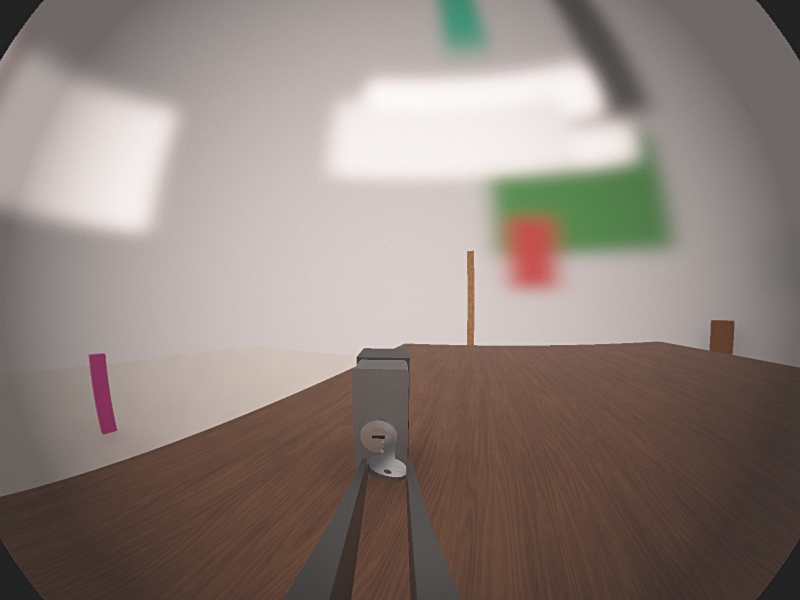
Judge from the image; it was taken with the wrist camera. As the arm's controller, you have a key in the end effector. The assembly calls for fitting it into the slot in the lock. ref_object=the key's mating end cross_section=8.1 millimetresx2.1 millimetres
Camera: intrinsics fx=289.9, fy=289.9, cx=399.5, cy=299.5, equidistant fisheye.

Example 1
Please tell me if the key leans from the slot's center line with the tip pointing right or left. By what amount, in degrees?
1.2° left
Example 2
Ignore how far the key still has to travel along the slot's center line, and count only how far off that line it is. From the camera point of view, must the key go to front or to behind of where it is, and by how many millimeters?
To behind, 2.6 mm
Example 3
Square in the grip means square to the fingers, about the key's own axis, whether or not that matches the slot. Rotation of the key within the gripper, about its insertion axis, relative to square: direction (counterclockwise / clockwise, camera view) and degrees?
clockwise, 14.8°
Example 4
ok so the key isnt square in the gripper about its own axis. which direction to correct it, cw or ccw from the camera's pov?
ccw
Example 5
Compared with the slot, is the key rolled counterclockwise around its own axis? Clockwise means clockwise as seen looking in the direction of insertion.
No
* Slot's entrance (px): (378, 437)
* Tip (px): (387, 436)
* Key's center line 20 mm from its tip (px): (387, 450)
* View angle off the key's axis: 25.2°
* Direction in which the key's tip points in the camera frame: [-0.03, 0.03, 1.00]
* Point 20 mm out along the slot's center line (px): (376, 451)
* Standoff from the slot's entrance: 2.7 mm
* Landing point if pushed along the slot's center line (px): (388, 434)
